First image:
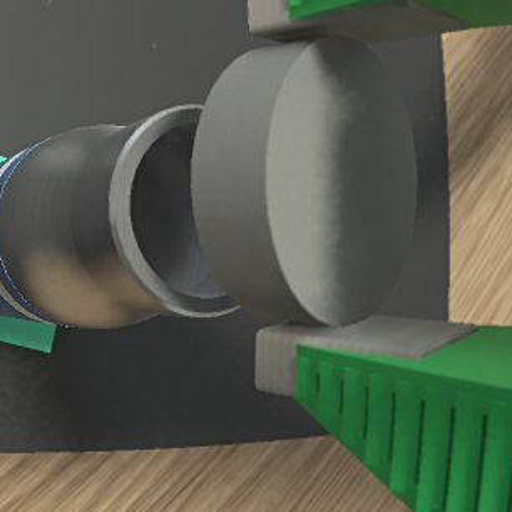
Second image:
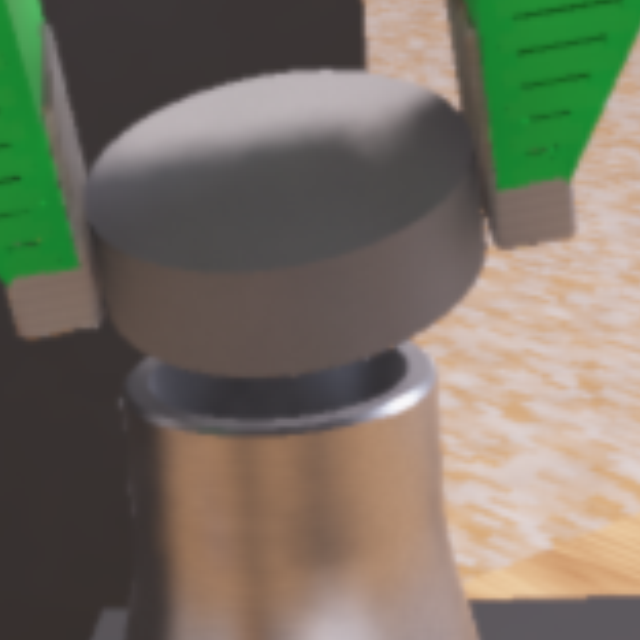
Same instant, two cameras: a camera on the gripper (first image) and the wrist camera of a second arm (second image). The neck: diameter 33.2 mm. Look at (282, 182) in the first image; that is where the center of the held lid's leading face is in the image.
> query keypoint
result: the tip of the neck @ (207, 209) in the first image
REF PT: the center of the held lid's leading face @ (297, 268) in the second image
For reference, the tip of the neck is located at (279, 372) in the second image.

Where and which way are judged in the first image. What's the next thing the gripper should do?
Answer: Swing the held lid's rear end 7.7° up in the image and 13.0° closer to the camera, pivoting on its leading end. Move the held lid 0.2 cm down in the image and 0.5 cm closer to the camera. Then slide it straight on.
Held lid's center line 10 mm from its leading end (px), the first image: (341, 180)
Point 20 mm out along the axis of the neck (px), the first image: (290, 194)
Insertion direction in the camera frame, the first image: [-0.43, 0.15, 0.89]
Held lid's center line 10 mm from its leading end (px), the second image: (281, 183)
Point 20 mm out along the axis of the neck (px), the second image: (265, 188)
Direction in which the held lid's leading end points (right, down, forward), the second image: [0.12, 0.82, 0.55]
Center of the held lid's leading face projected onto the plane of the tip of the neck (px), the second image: (305, 386)
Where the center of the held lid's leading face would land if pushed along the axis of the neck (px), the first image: (231, 192)
